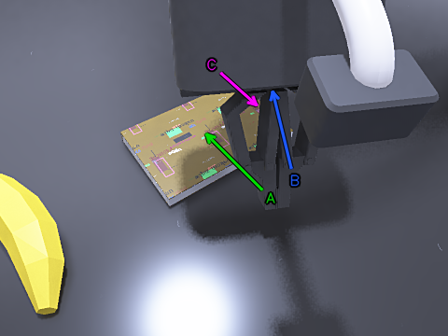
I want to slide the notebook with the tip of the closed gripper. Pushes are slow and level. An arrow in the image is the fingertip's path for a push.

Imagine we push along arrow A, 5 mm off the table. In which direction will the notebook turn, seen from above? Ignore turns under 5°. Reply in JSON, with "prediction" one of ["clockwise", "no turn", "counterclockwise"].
{"prediction": "no turn"}
